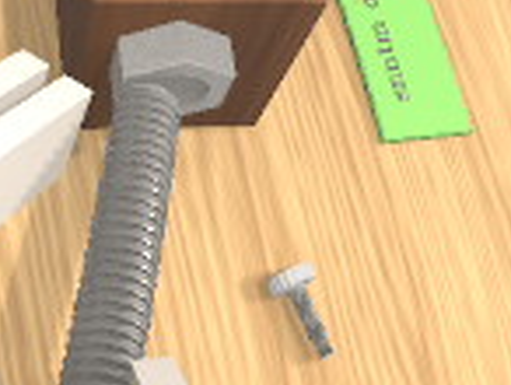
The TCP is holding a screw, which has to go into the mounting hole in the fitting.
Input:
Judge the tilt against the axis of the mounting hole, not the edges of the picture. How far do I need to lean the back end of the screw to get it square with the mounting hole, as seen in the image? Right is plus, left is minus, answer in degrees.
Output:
12°

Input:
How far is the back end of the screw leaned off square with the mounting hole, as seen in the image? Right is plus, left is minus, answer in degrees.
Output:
-12°

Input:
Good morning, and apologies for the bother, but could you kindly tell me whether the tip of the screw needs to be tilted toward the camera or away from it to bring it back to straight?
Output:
Toward

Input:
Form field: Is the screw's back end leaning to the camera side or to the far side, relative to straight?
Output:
The back end leans 16° to the camera side.

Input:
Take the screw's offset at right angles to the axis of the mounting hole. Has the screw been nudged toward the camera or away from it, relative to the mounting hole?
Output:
Toward it

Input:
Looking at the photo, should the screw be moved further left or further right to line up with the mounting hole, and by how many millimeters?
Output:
Further right, 4.7 mm
